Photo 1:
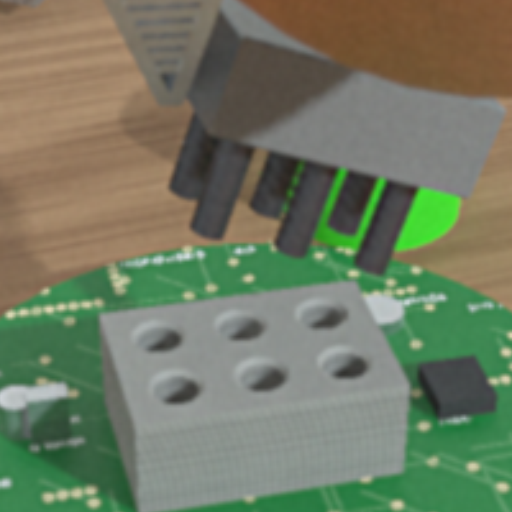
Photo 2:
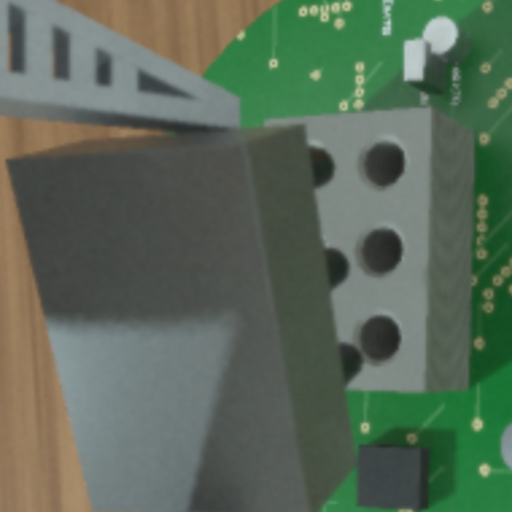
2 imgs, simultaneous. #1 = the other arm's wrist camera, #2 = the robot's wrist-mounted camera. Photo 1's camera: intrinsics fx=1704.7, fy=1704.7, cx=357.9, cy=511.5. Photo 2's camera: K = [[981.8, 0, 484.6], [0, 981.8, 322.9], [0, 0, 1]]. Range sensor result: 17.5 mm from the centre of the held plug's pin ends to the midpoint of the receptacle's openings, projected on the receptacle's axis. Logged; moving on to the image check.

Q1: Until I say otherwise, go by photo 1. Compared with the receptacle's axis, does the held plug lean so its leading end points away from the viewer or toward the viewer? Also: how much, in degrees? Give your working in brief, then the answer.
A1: If it were straight, the held plug would be seen about 58° from end-on
It's seen about 70° from end-on
Its back end leans 70 - 58 = 12° away from the viewer, so its leading end points toward the viewer
Final answer: 12° toward

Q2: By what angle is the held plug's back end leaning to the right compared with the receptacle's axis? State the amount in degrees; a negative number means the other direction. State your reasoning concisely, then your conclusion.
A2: Leading end at (276, 230)
20 mm back along its center line: (328, 93)
If it were straight, that would be at (278, 96)
The difference has a component of 49.9 px to the right
At about 7.76 px/mm, that's 49.9 / 7.76 = 6.4 mm
Its back end leans asin(6.4 / 20) = 19° that way, so its leading end points to the left
Final answer: 19

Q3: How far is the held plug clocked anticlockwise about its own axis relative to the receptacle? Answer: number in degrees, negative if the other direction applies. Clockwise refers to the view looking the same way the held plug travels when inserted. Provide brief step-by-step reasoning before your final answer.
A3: Across its leading end, its midline runs from (183, 209) to (365, 250)
Matched to the receptacle, that would run from (183, 209) to (365, 250)
So it's rolled about 0°
Final answer: 0

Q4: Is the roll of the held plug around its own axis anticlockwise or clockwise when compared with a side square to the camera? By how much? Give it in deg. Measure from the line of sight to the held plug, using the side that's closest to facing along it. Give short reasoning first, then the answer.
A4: Across its leading end, its midline runs from (183, 209) to (365, 250)
Square to the camera, that would run from (181, 193) to (370, 267)
So it's rolled about 24° anticlockwise
Final answer: 24° anticlockwise

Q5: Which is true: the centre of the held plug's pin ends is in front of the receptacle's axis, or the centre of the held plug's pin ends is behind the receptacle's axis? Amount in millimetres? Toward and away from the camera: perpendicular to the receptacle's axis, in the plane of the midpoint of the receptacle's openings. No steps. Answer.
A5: 3.2 mm behind

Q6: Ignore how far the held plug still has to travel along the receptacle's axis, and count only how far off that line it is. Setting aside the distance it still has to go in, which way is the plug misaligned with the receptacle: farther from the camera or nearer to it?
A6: Farther
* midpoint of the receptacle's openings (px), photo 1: (251, 349)
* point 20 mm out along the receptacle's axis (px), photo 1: (251, 227)
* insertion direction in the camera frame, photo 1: [-0.04, 0.75, 0.66]
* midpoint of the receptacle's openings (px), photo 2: (341, 250)
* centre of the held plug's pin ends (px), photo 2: (285, 267)
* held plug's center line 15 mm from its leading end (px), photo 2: (225, 305)
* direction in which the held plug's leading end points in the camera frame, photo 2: [0.25, -0.32, 0.91]
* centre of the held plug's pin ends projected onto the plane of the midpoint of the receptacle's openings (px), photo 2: (355, 279)
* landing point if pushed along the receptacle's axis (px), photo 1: (275, 335)

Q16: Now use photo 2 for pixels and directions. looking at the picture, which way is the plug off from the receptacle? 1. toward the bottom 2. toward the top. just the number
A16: 1

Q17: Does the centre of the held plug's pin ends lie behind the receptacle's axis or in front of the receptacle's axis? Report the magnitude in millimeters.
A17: 3.0 mm in front

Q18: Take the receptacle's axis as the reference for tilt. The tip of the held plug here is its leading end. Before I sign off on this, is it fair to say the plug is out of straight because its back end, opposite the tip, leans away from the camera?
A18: No

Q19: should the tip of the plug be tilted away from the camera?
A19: no
